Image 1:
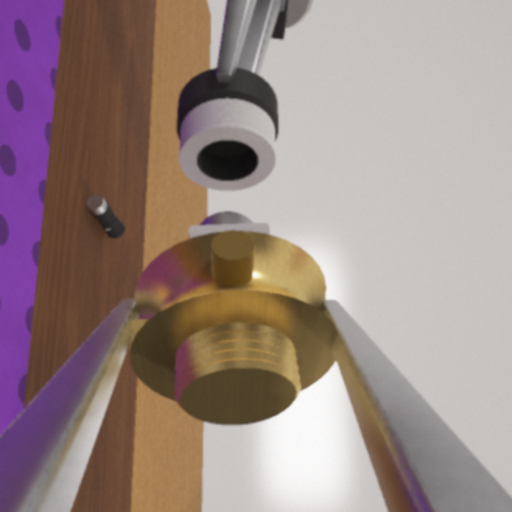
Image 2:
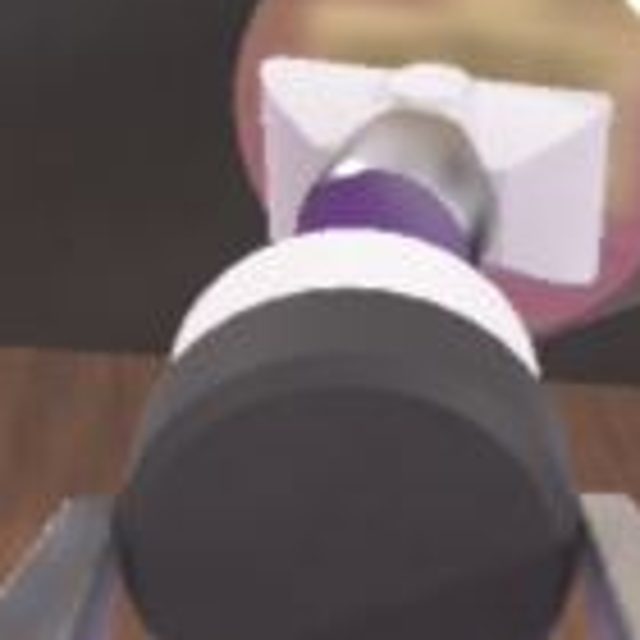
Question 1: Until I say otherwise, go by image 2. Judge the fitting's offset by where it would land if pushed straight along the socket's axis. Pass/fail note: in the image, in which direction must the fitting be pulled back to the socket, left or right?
Left
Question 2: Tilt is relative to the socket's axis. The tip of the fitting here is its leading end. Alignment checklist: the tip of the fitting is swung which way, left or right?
left
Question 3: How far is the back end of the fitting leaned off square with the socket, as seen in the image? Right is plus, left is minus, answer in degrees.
16°
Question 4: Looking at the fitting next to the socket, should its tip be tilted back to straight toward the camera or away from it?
Its tip should be tilted back toward the camera.
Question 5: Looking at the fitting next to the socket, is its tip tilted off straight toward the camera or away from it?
Its tip is tilted off away from the camera.
